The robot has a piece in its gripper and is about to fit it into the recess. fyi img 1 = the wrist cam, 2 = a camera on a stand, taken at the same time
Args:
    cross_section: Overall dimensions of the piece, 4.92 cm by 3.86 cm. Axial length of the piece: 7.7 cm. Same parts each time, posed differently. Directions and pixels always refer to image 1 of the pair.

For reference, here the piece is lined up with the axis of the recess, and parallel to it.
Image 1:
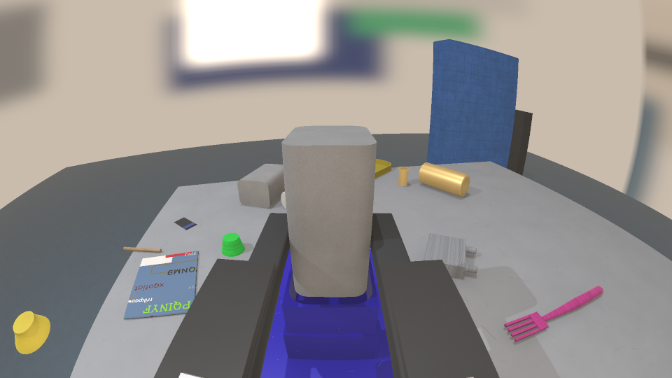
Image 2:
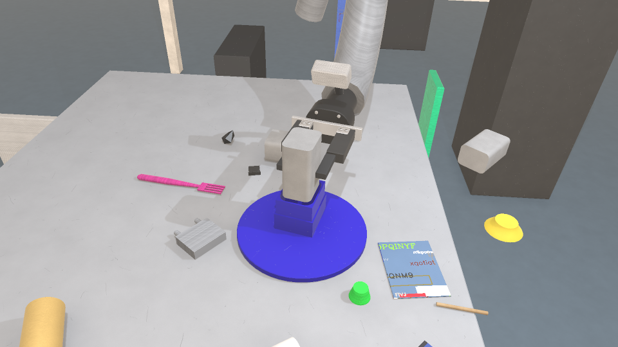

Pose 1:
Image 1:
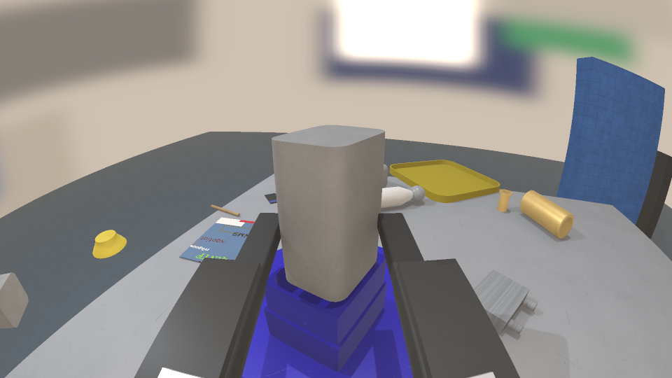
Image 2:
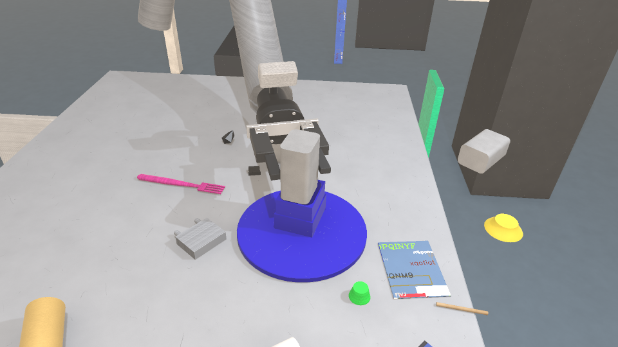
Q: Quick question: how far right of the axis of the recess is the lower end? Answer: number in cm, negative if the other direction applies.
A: 0.3
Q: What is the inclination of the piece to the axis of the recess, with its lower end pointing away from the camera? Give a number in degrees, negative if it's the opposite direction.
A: -0.2
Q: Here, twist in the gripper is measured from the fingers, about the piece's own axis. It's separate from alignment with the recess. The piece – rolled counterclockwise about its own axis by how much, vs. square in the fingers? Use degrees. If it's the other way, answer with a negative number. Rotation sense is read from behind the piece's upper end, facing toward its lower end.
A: -31.8
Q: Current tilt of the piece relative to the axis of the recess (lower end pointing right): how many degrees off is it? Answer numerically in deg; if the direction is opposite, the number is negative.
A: 0.3
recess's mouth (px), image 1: (328, 268)

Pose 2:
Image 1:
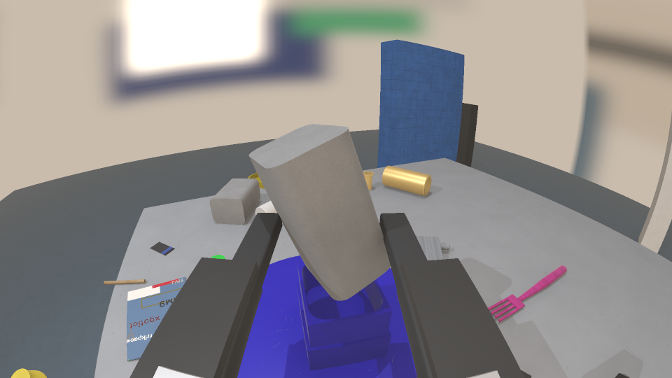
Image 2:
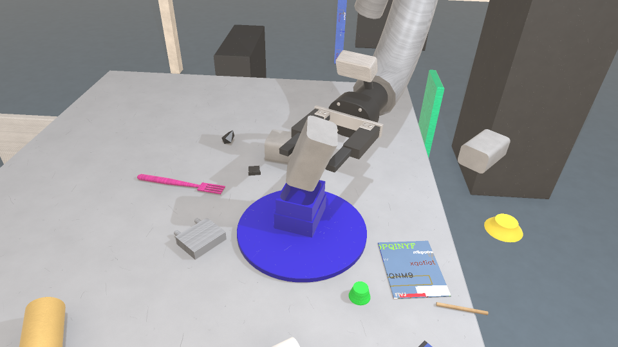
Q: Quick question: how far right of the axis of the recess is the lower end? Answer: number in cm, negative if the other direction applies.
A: 0.3
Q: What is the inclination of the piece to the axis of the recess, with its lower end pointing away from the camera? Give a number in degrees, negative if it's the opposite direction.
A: 5.3
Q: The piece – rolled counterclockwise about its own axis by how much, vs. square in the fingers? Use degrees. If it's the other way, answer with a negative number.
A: 29.9
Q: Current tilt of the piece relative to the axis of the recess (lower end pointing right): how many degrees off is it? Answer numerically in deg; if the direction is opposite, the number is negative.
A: 18.9
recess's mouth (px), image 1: (339, 284)

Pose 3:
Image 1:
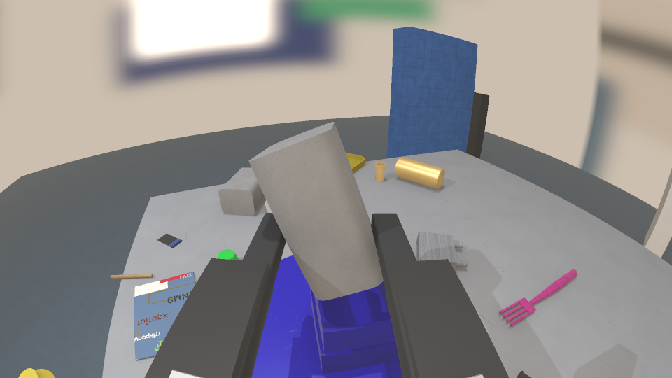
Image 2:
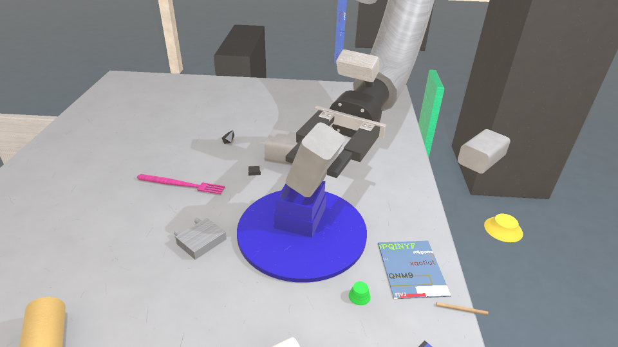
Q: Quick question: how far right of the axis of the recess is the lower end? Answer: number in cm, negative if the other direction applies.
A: -0.5
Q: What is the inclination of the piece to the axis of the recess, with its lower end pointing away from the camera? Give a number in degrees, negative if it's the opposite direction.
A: -5.2
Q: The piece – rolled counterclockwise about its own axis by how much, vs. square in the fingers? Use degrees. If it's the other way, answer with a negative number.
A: -1.3
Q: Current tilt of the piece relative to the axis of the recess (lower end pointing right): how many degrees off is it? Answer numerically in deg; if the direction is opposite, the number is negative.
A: 21.4
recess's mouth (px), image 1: (355, 288)

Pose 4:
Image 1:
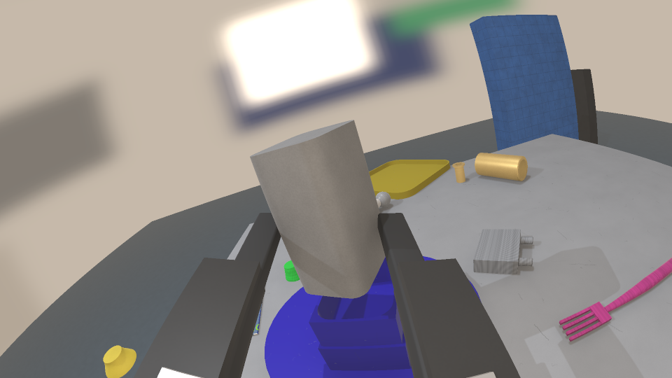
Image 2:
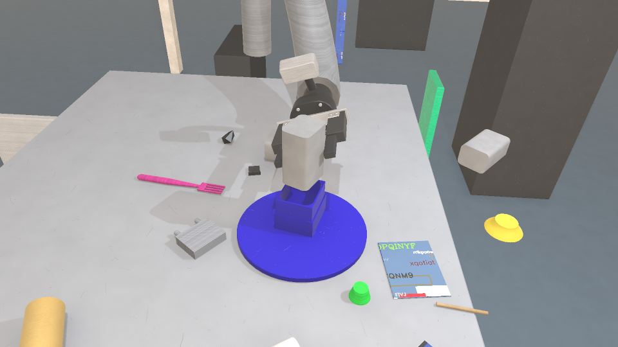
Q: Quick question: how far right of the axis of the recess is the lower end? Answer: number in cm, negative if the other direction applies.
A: -0.2
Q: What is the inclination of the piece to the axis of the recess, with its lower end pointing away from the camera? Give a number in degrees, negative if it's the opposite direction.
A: 0.0
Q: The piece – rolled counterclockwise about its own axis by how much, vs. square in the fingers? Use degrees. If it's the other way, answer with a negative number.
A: -26.1
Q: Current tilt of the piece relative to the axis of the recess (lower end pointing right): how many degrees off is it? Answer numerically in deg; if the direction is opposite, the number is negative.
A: 0.0
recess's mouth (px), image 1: (358, 286)
